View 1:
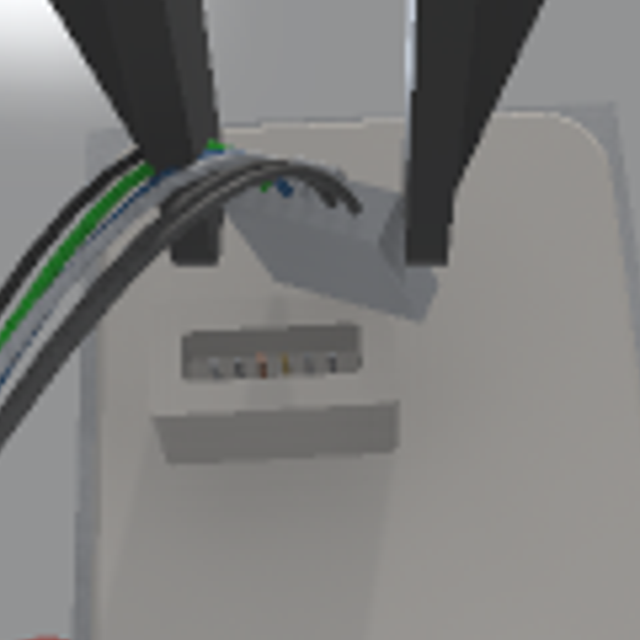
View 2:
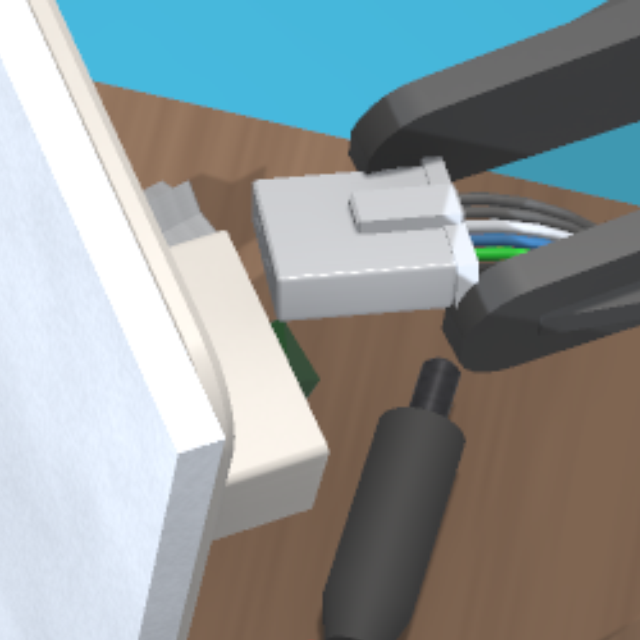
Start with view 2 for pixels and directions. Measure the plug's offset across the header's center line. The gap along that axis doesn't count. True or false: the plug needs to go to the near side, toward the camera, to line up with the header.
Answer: False

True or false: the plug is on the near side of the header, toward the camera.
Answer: True

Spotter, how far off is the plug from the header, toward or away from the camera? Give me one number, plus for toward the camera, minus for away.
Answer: +1.6 mm

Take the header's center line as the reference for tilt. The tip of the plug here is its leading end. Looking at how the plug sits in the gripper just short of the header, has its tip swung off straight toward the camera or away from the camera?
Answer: Its tip has swung 10.5° away from the camera.

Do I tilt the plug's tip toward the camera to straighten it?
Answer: Yes.

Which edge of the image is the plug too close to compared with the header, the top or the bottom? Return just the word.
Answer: top

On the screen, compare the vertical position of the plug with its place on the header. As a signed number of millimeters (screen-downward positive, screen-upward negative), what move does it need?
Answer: +11.0 mm

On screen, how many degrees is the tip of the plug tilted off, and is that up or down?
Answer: 12.6°, up

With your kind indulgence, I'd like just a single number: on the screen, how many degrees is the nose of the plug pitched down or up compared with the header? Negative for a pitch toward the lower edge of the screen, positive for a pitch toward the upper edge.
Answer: +12.6°

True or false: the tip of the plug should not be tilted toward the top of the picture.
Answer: True
